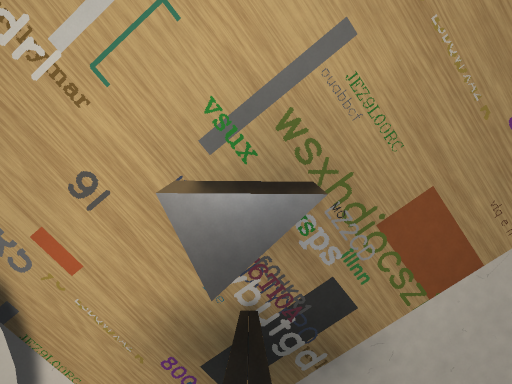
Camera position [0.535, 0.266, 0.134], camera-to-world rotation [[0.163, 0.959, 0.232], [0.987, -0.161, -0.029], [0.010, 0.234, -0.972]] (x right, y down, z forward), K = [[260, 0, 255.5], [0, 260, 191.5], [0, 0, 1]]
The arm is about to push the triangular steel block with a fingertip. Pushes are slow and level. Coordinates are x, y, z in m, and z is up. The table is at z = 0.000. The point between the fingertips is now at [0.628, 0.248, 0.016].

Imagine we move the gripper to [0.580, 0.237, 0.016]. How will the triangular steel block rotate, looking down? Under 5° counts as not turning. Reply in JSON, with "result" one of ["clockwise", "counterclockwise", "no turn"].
{"result": "clockwise"}
